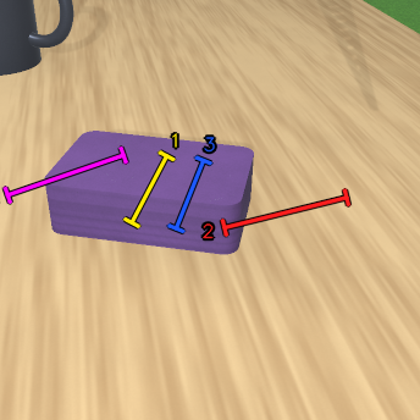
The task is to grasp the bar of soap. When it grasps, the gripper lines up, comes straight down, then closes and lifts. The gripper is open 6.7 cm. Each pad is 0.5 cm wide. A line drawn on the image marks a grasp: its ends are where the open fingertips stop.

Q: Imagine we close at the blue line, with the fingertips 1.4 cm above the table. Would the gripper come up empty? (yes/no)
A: no
